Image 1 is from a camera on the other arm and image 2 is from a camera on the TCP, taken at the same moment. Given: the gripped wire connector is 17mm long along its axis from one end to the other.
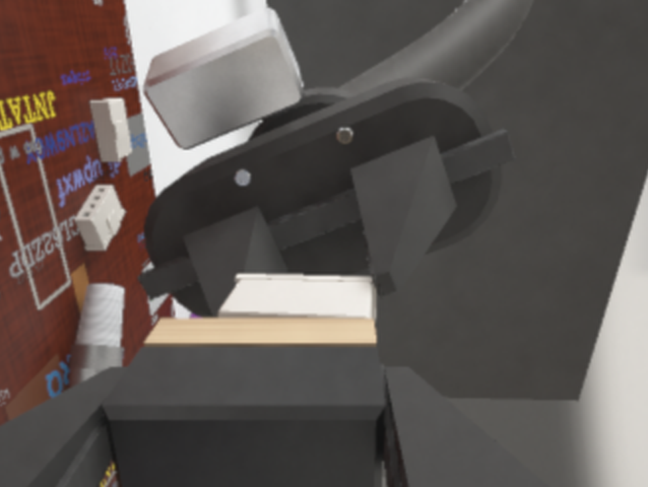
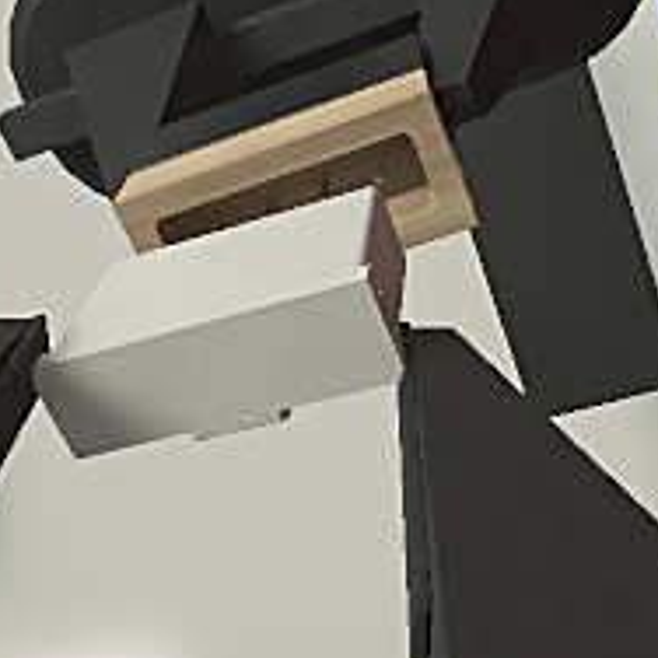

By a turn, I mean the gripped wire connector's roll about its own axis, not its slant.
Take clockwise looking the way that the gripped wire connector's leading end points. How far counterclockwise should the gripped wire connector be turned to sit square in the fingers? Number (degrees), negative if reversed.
-21.3
